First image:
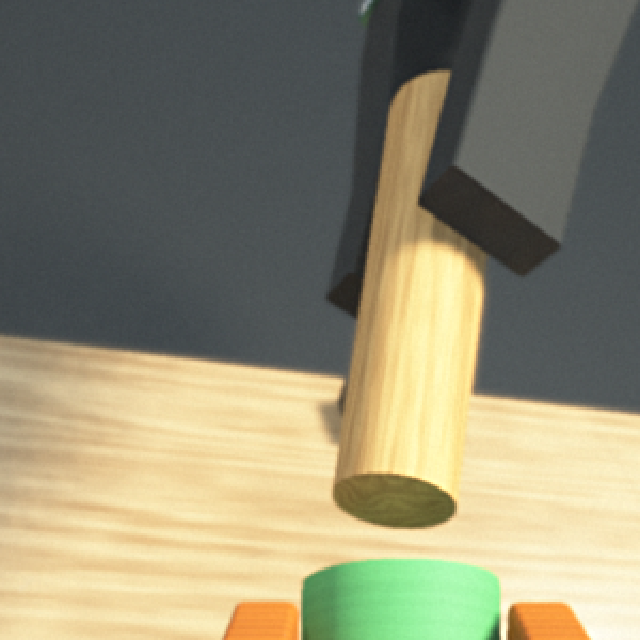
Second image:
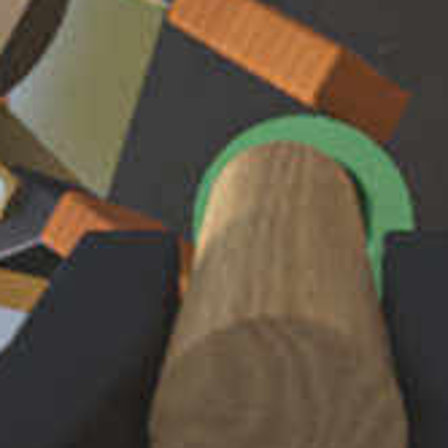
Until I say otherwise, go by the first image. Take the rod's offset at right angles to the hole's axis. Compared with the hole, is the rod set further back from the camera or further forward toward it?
Further forward
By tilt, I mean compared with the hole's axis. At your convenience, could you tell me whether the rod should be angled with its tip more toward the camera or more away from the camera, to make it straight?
Away
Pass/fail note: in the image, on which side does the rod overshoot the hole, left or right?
Left
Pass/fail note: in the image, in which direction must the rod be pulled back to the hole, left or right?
Right
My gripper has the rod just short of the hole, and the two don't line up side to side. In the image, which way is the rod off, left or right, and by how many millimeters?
Left, 1.0 mm
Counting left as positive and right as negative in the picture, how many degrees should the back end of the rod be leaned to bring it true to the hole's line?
7°
